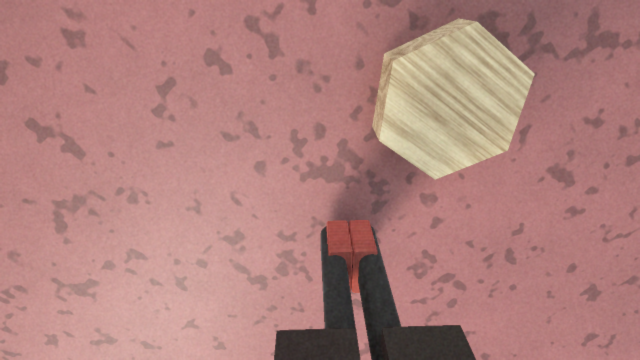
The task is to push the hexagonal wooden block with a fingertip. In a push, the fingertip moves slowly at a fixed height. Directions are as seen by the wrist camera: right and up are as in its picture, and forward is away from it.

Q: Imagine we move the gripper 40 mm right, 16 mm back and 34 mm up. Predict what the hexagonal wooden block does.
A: It slides, and turns counterclockwise by about 45° (seen from above).

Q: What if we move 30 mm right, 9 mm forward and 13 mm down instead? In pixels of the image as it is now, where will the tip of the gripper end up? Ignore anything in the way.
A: (424, 270)
